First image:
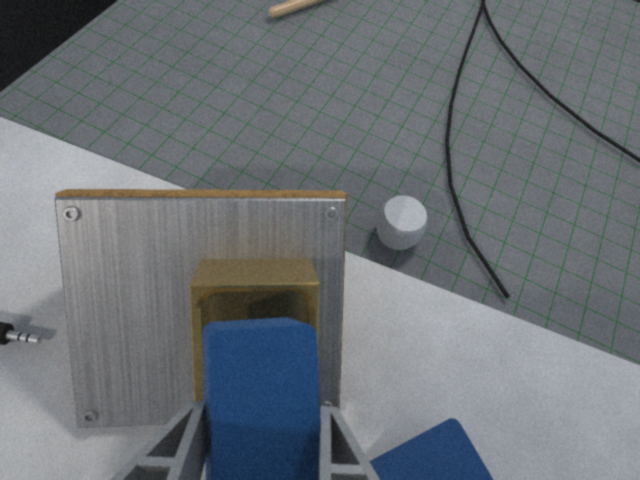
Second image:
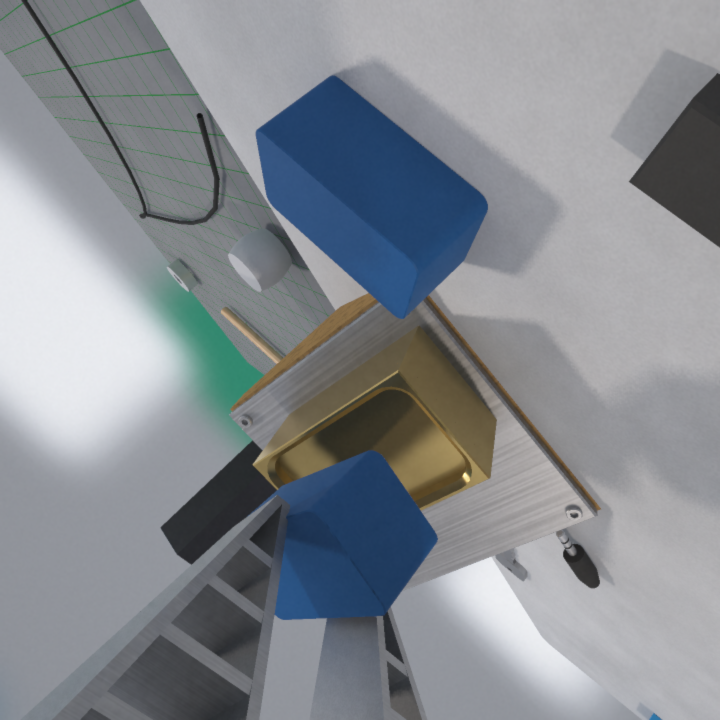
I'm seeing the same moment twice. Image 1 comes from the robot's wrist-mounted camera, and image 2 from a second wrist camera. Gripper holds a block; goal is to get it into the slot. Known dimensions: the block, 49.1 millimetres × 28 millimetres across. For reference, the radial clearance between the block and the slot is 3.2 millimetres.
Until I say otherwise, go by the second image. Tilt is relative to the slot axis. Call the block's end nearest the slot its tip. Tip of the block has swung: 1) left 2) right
2
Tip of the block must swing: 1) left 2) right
1
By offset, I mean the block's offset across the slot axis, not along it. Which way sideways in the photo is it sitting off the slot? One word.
right
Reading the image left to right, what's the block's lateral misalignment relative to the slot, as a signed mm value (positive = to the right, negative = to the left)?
+1.3 mm
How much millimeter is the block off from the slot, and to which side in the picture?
1.3 mm to the right
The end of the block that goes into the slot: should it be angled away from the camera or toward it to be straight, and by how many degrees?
Away from the camera, 10°
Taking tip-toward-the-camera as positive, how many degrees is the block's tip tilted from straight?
10 degrees
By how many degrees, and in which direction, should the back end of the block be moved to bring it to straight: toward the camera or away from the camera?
10°, toward the camera
